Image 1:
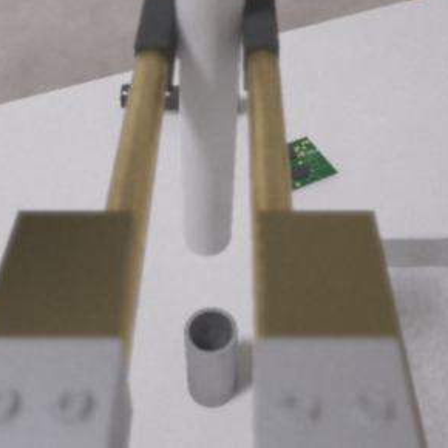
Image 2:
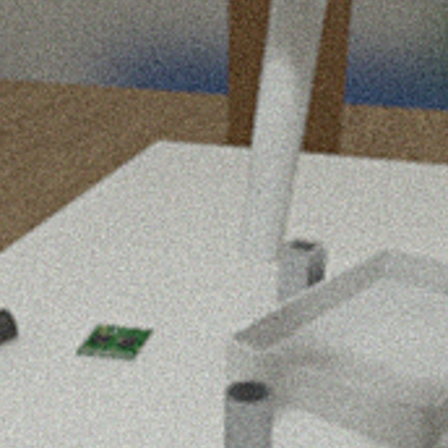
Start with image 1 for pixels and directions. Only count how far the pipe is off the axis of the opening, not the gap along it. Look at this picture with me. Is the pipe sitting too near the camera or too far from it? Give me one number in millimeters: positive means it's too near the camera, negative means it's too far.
+2.7 mm

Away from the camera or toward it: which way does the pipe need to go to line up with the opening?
away

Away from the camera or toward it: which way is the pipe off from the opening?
toward

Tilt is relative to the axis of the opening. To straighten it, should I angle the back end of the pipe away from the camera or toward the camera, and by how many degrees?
Away from the camera, 7 degrees

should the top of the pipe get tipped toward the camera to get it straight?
no
